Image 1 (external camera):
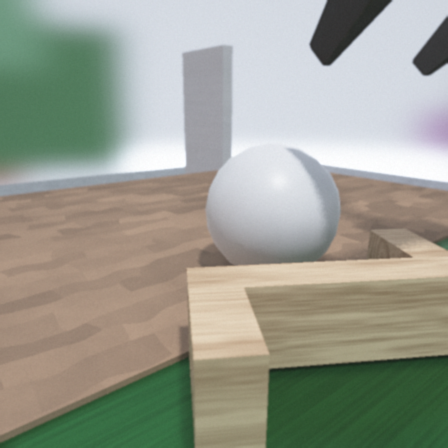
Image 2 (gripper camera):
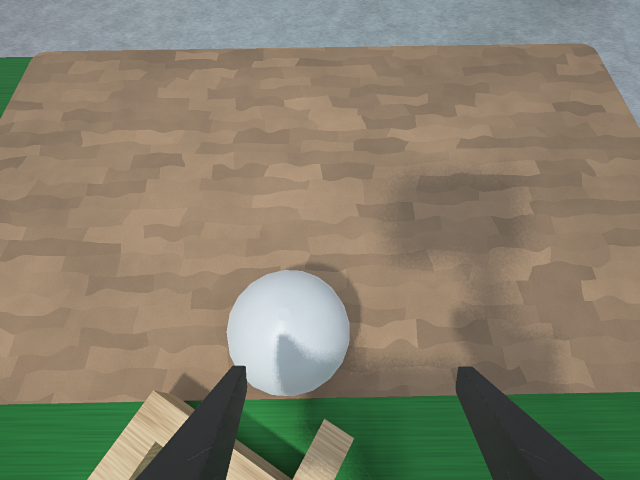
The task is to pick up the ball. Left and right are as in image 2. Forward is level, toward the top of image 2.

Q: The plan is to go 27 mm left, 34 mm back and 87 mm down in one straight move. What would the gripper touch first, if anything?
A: The Z-shaped wooden part
